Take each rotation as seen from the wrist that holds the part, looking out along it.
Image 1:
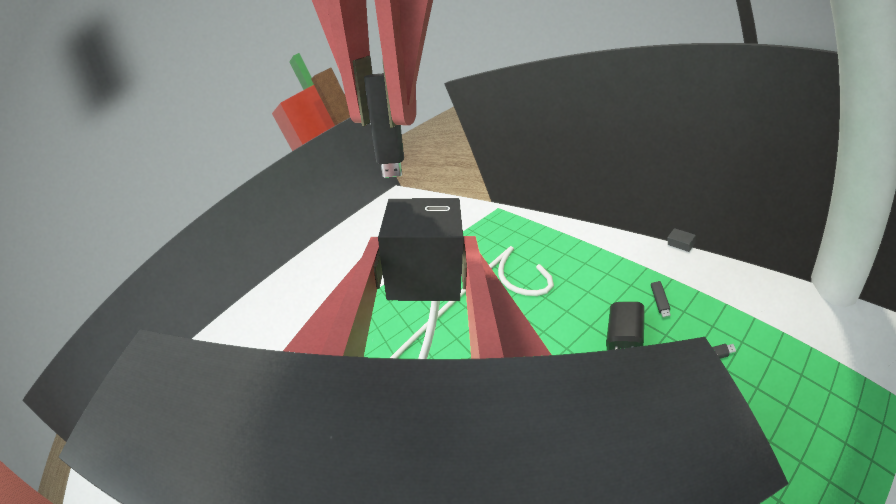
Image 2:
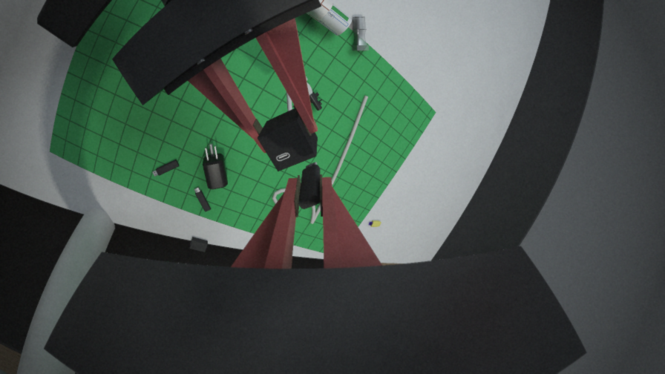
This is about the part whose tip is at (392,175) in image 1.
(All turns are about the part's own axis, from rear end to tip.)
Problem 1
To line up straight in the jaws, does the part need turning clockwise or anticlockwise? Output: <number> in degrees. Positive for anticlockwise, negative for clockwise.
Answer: -23

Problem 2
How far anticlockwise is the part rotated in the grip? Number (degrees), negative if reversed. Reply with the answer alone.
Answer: +23
